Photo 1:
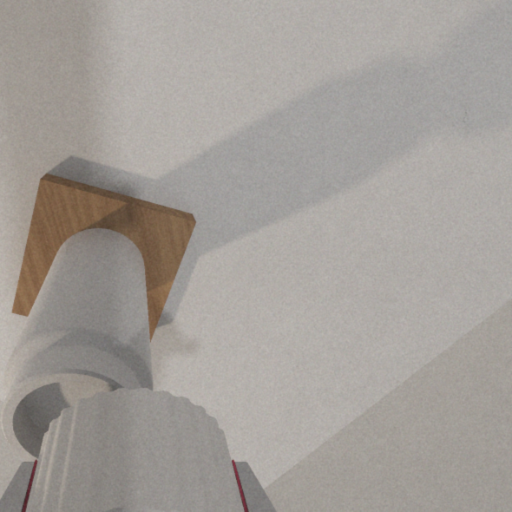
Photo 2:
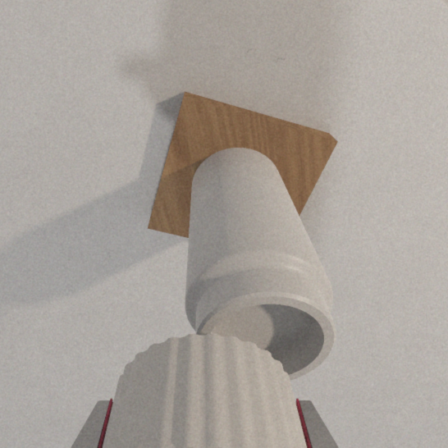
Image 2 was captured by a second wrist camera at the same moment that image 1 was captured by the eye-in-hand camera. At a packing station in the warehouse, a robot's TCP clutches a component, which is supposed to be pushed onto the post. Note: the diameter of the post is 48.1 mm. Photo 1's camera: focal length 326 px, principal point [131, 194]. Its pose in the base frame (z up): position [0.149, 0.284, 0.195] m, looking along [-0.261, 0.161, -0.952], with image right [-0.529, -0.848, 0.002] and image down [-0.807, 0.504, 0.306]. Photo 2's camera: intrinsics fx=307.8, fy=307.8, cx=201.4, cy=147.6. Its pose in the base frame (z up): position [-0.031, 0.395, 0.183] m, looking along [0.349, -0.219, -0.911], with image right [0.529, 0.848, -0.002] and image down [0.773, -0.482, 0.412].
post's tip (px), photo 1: [71, 427]
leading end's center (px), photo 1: [134, 453]
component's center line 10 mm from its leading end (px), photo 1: [134, 495]
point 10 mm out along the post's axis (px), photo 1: [65, 459]
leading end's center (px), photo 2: [204, 395]
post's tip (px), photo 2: [265, 344]
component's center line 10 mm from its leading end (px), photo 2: [204, 434]
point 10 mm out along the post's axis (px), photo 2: [271, 376]
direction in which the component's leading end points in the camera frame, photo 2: [0.00, -0.36, 0.93]
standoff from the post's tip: 12.2 mm
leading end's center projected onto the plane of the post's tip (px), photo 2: [204, 355]
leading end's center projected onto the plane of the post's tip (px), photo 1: [134, 414]
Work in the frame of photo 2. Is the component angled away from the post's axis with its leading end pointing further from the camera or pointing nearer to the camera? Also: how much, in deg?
3.2° further
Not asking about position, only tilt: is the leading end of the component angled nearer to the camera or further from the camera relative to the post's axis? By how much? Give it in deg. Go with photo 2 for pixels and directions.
3.2° further
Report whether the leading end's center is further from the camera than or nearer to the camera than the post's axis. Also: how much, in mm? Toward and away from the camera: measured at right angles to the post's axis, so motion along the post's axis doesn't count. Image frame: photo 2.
3.5 mm further
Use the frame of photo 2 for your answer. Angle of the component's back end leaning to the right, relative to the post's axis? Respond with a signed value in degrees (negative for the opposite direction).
0.4
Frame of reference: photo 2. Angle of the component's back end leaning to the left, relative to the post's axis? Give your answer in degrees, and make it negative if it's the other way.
-0.4
